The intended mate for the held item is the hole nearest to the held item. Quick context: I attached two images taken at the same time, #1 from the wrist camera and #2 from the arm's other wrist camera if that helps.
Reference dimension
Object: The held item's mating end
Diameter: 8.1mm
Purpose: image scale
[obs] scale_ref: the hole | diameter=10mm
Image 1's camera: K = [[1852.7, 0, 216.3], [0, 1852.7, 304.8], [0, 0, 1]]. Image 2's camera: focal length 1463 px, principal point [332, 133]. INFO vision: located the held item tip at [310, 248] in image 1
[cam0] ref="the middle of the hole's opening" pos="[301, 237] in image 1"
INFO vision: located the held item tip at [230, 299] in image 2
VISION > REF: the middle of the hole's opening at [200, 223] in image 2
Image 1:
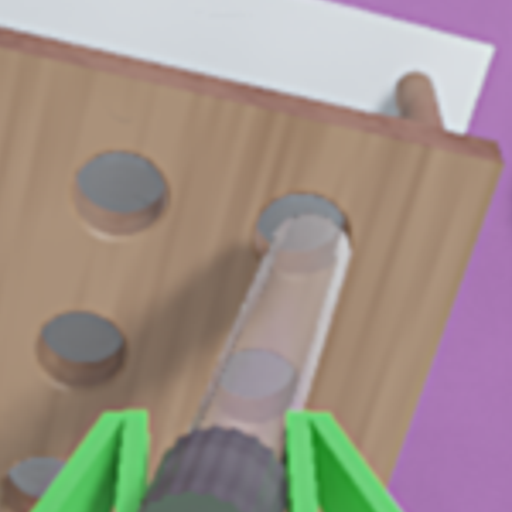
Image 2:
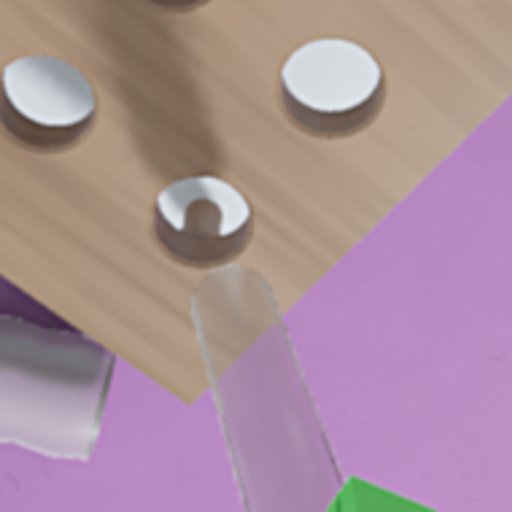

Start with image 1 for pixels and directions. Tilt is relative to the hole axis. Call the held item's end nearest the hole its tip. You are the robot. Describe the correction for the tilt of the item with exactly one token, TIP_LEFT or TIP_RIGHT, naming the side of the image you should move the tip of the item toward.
TIP_LEFT
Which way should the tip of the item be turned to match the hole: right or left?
Left
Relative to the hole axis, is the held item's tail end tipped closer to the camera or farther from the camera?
Closer
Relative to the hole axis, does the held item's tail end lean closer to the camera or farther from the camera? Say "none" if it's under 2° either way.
Closer
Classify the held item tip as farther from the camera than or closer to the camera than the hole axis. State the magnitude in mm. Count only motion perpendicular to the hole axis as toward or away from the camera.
4 mm closer
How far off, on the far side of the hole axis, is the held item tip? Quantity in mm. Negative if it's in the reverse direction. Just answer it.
-4
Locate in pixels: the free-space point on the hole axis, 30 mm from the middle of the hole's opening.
[313, 387]
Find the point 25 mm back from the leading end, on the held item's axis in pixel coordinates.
[276, 340]
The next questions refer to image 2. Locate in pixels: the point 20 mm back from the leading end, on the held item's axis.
[266, 407]
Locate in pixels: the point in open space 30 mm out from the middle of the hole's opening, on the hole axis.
[171, 397]
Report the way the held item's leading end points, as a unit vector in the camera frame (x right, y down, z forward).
[-0.21, -0.35, 0.91]
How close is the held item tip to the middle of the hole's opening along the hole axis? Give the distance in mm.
11 mm
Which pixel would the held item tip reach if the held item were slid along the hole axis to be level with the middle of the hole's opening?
[237, 243]
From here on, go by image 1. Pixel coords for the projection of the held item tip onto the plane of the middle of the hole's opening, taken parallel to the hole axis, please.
[306, 200]
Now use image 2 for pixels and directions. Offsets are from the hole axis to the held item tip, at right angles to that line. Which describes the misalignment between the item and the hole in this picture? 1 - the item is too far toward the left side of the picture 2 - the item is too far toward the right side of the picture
2
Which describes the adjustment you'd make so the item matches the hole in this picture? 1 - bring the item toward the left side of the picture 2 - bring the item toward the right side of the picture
1
